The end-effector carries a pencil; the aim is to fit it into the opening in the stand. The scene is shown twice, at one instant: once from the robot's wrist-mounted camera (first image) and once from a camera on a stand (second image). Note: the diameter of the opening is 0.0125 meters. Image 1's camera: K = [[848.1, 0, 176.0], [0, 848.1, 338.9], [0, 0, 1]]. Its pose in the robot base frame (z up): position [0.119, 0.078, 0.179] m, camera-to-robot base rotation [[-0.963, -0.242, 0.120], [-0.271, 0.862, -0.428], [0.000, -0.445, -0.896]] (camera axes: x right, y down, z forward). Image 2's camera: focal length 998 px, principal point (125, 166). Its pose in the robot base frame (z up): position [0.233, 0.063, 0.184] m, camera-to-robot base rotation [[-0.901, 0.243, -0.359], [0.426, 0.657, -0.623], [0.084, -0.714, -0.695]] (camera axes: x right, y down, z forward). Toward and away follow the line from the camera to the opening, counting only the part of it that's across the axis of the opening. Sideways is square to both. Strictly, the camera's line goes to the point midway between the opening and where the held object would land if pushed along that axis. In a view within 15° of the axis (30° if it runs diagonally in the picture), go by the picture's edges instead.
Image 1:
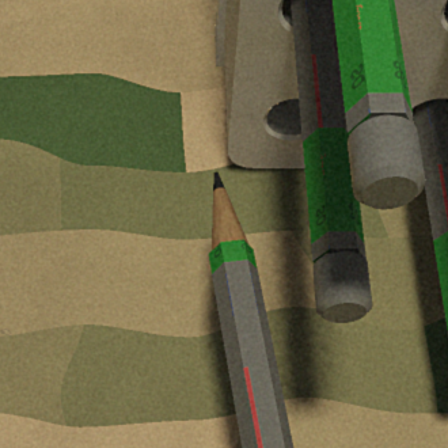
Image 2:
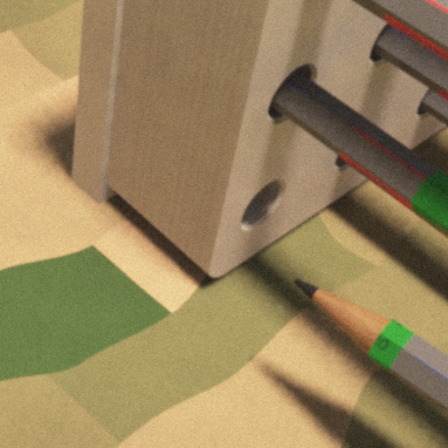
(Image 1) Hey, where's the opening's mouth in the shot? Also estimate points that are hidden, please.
(294, 120)
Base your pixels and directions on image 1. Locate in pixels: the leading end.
(216, 173)
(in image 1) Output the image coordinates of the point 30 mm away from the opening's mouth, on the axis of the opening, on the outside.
(302, 229)
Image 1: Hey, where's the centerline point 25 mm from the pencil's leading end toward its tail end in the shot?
(235, 277)
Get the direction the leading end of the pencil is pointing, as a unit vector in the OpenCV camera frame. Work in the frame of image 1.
[-0.13, -0.89, 0.44]
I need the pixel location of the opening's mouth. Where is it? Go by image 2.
(263, 205)
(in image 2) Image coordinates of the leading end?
(295, 280)
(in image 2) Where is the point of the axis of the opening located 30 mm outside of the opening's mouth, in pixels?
(369, 291)
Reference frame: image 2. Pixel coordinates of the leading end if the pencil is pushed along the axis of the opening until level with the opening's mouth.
(210, 208)
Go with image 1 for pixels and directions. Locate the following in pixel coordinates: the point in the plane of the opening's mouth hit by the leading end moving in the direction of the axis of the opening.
(213, 86)
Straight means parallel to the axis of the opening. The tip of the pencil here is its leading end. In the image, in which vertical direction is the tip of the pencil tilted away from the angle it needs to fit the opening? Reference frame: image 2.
Down
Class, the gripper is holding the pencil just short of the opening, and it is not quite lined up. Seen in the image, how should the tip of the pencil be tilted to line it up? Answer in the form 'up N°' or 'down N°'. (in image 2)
up 6°
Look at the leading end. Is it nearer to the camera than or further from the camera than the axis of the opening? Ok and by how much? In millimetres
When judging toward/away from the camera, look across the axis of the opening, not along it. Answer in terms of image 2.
20.3 mm nearer
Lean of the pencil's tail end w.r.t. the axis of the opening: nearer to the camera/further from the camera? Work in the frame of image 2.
further
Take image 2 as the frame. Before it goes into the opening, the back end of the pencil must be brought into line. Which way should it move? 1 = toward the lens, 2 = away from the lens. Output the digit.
1
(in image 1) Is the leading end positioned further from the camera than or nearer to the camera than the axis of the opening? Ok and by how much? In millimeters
13.0 mm nearer
